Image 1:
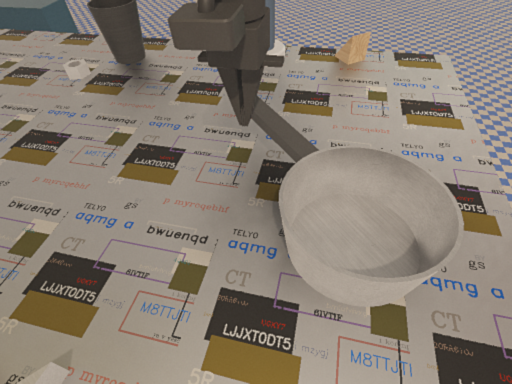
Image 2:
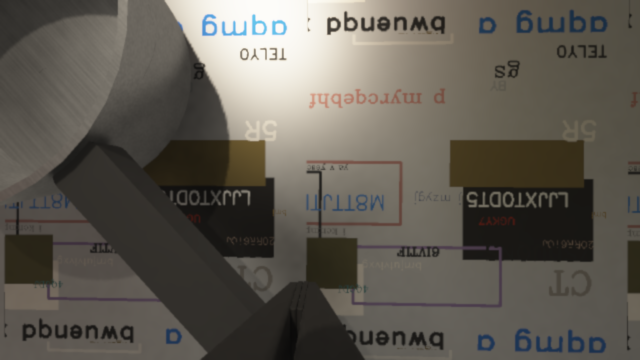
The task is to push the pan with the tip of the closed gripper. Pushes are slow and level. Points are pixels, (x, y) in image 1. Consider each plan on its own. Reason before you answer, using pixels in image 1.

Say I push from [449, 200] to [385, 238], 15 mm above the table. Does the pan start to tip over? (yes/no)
Center of mass: [350, 221]
The push is 15 mm up, and the edge of the base is 62 mm past the center of mass.
Tipping takes table friction over about 4.1, and most tables have less.
Answer: no

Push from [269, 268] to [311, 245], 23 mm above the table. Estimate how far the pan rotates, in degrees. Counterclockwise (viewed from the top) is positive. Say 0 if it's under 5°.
Center of mass: [350, 221]
Looking along the push, its line passes 2 mm right of the center of mass.
That leaves almost no lever to turn it.
Answer: 0

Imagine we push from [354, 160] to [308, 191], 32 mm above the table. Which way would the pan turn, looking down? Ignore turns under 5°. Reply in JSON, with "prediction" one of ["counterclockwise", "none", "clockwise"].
Center of mass: [350, 221]
Looking along the push, its line passes 50 mm right of the center of mass.
Pushing on the right turns it counterclockwise.
Answer: {"prediction": "counterclockwise"}

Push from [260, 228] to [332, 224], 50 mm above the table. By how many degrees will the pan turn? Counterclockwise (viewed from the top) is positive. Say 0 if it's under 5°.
Center of mass: [350, 221]
Looking along the push, its line passes 20 mm right of the center of mass.
Pushing on the right turns it counterclockwise.
Answer: 10

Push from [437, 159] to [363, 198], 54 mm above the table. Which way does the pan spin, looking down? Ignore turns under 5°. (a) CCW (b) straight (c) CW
Center of mass: [350, 221]
The line of the push goes through the center of mass.
That leaves almost no lever to turn it.
Answer: b

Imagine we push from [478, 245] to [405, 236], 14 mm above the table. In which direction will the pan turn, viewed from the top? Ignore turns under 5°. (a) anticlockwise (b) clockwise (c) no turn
Center of mass: [350, 221]
Looking along the push, its line passes 1 mm left of the center of mass.
That leaves almost no lever to turn it.
Answer: c
